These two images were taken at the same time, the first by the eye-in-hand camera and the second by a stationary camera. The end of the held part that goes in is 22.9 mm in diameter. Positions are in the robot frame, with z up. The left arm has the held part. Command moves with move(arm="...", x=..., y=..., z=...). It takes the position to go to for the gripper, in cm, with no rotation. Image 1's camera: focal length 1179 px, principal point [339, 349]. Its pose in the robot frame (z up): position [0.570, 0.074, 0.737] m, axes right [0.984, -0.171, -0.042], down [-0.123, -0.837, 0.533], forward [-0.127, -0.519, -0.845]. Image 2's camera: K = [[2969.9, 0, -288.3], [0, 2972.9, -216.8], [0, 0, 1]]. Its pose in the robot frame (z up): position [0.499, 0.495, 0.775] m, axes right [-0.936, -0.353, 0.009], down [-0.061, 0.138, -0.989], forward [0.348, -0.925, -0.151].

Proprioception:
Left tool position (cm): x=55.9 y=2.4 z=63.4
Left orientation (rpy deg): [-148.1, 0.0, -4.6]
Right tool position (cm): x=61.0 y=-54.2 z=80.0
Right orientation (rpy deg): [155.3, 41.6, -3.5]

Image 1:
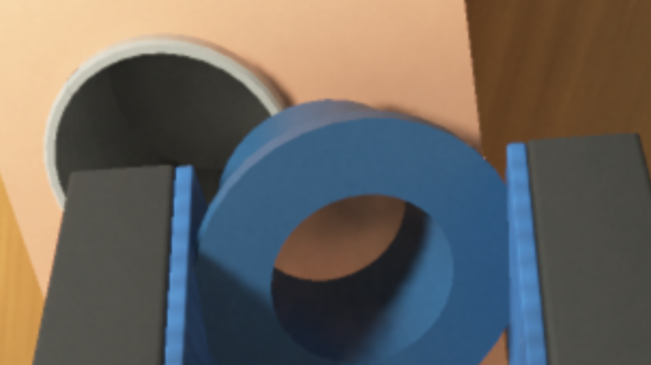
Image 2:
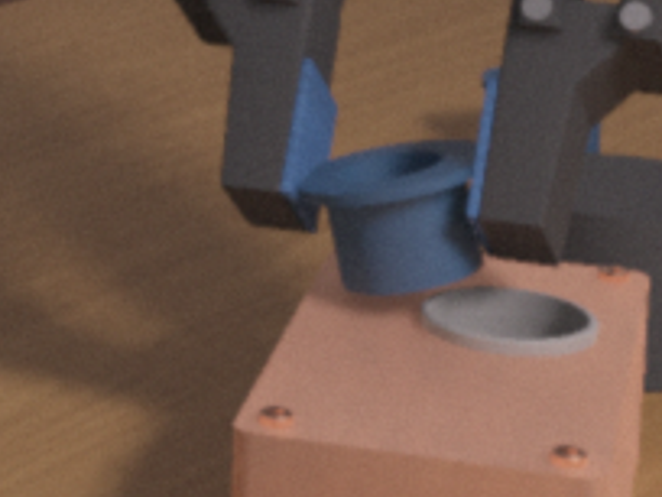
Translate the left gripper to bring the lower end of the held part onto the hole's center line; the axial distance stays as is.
move(arm="left", x=54.3, y=3.0, z=63.4)
